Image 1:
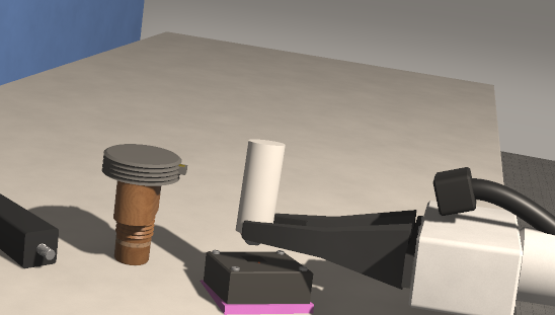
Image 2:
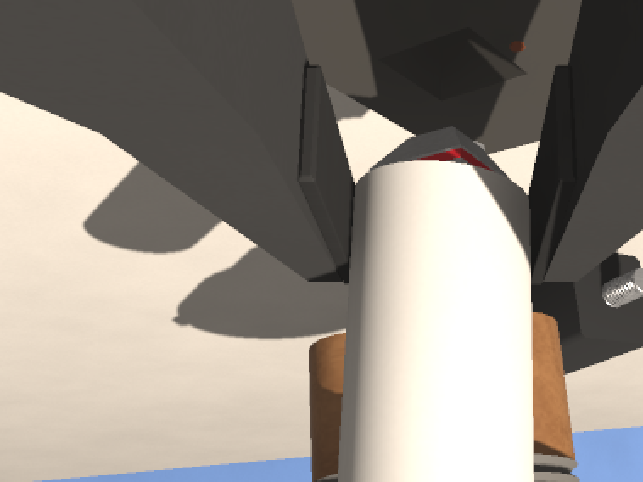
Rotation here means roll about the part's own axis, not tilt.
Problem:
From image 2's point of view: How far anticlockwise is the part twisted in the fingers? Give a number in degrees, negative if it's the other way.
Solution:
32
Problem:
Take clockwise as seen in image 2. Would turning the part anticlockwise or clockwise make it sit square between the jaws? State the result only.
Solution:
Clockwise
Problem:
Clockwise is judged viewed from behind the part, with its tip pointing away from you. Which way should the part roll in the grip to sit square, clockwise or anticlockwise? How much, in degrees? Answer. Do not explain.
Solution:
32° clockwise
